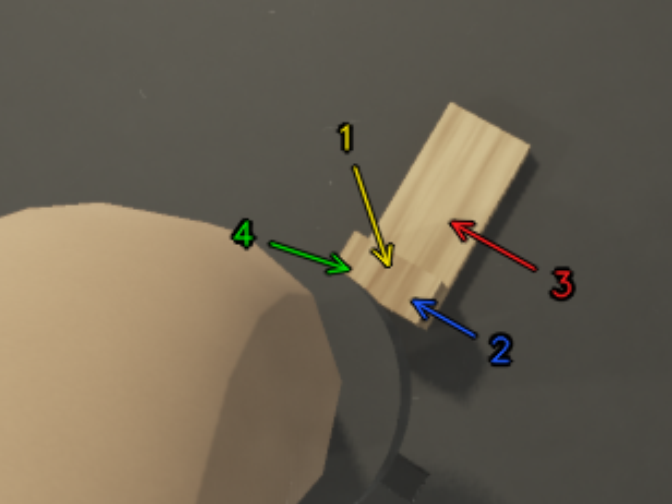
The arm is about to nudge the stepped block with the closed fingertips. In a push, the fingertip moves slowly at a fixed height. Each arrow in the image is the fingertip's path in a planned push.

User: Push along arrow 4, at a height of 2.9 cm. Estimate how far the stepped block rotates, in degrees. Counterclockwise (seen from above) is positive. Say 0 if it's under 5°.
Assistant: 10

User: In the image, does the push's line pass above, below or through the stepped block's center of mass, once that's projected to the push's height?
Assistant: Below it

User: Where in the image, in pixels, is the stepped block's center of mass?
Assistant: (419, 241)

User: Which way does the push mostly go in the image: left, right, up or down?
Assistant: right

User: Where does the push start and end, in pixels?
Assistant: From (271, 243) to (347, 269)
